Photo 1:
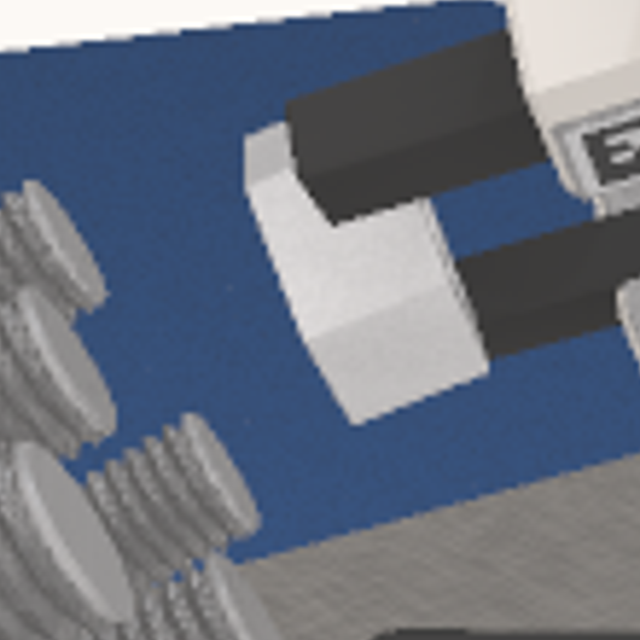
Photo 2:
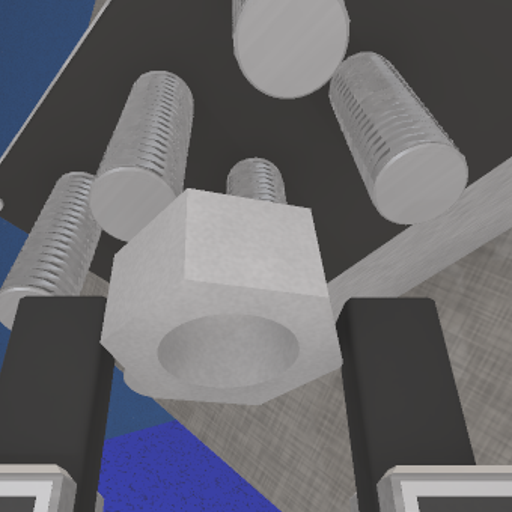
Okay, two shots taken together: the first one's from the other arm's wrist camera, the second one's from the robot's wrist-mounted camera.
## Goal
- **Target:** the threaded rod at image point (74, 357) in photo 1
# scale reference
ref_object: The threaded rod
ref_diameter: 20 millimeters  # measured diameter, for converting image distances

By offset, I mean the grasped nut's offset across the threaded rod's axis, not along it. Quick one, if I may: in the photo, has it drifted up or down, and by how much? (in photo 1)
Down, 6.1 mm
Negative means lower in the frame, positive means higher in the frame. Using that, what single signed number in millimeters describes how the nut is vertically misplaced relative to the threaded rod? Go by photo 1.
-6.1 mm
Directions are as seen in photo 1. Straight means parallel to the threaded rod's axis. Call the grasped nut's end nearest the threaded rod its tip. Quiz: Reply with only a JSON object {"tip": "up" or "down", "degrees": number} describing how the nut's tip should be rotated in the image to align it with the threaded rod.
{"tip": "down", "degrees": 8.7}
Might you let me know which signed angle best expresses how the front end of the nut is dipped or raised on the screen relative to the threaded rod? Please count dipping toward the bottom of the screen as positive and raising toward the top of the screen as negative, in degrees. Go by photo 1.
-8.7°
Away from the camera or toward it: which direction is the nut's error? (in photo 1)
Away from the camera.
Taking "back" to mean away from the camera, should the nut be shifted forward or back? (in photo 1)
forward
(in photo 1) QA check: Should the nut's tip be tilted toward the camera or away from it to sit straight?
The tip should be tilted 2.5° toward the camera.
